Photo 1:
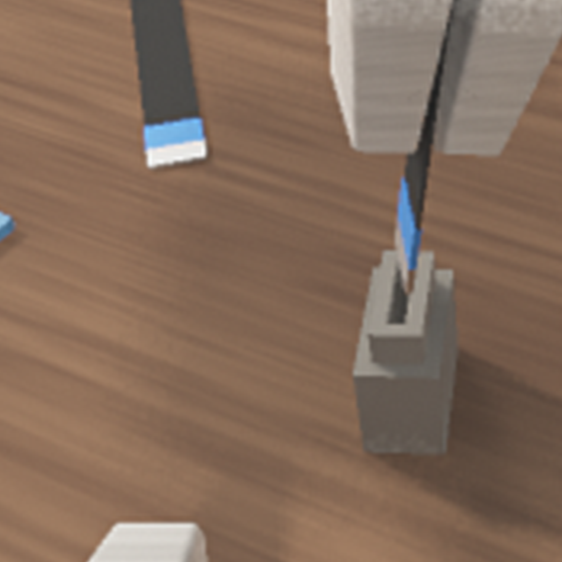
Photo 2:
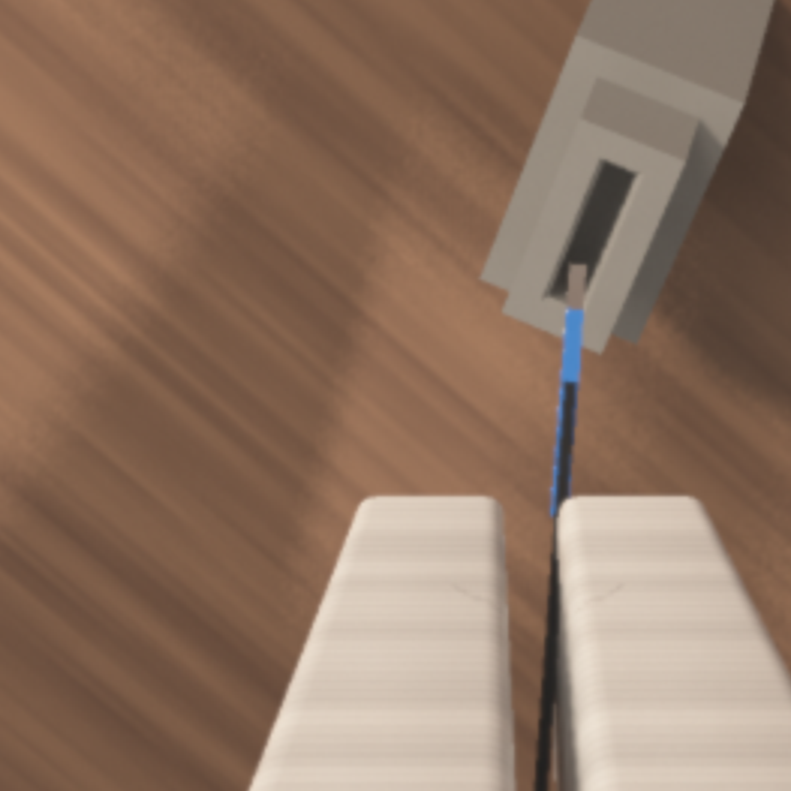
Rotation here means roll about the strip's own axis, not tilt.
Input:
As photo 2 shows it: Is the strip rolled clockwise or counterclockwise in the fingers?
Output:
clockwise
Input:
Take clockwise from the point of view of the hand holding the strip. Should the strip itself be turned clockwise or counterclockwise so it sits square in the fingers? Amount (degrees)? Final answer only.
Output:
counterclockwise, 2 deg
